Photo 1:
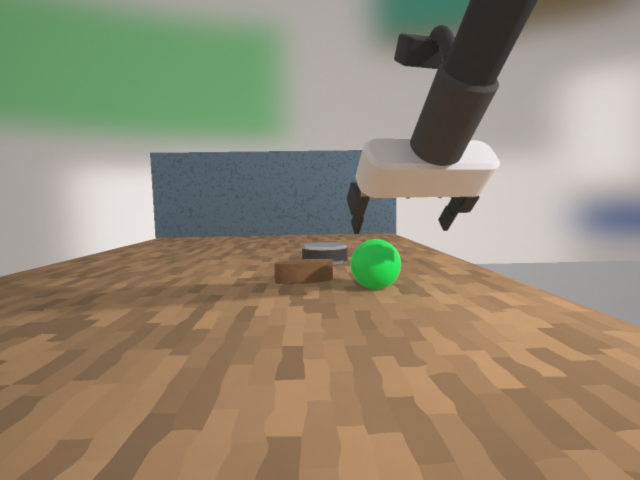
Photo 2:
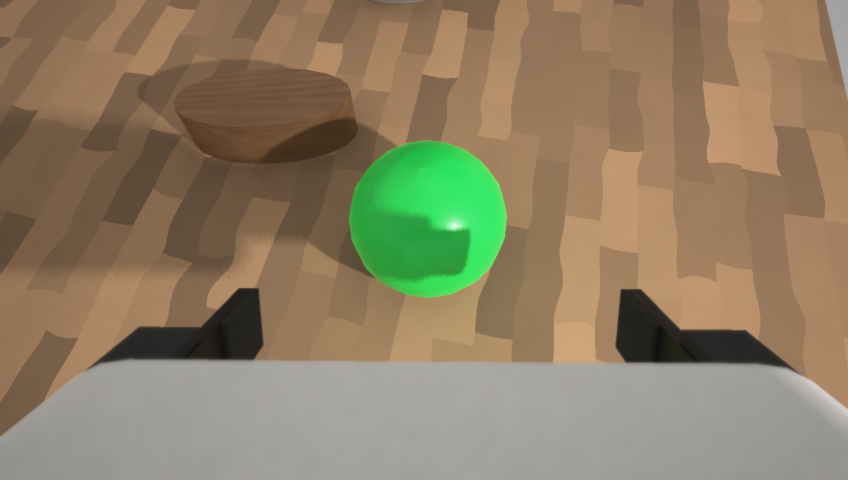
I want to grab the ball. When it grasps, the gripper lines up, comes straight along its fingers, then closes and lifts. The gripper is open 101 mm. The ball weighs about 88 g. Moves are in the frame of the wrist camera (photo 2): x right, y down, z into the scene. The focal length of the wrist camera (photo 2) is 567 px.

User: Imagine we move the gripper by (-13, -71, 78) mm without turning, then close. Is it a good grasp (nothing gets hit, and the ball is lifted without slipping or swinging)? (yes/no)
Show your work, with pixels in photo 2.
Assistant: Open fingertips: (284, 124) and (524, 123)
Their height above the table: 54 mm
Way in: clear.
The fingers overlap it by 22 mm from their tips.
They meet a corner or a slope.
That's too steep for friction to hold.
Answer: no

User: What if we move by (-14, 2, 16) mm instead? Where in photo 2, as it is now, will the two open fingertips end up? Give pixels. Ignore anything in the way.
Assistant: (230, 316) and (554, 317)

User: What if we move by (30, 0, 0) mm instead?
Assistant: (365, 316) and (722, 318)

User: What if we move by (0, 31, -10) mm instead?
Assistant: (251, 437) and (630, 441)

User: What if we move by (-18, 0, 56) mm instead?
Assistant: (256, 296) and (519, 297)

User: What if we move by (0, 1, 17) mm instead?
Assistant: (277, 312) and (598, 314)

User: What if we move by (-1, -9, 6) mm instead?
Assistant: (263, 284) and (605, 285)

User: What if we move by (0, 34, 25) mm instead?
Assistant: (283, 410) and (591, 412)

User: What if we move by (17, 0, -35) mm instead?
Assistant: (291, 337) and (747, 340)
